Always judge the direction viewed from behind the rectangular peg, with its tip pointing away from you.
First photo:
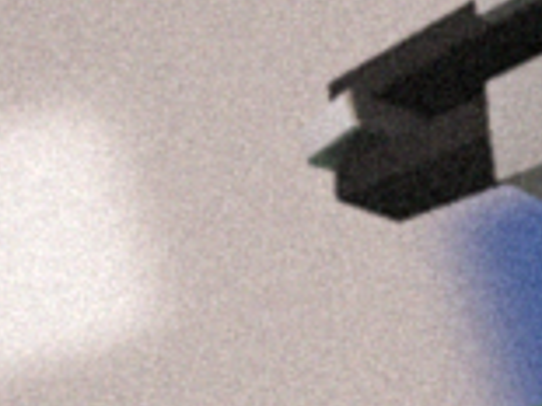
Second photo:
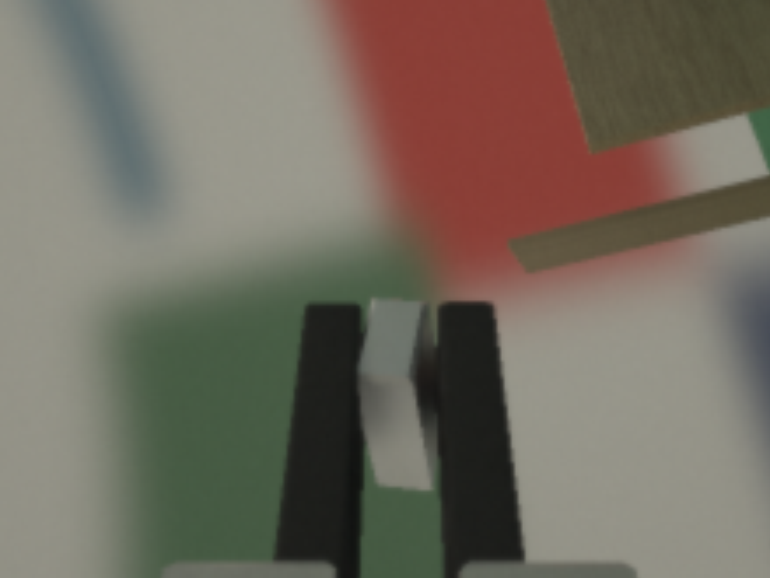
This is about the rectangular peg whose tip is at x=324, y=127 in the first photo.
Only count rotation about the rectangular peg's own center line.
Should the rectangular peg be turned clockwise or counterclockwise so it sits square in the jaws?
counterclockwise
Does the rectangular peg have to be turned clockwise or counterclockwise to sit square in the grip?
counterclockwise
